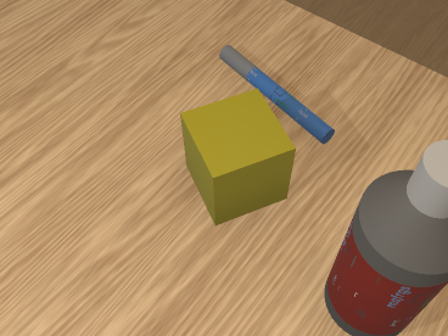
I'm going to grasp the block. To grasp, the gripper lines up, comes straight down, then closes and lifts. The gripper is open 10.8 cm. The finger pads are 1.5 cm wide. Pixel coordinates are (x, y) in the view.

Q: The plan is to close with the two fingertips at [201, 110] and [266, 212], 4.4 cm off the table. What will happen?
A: It's held firmly, and lifts cleanly.
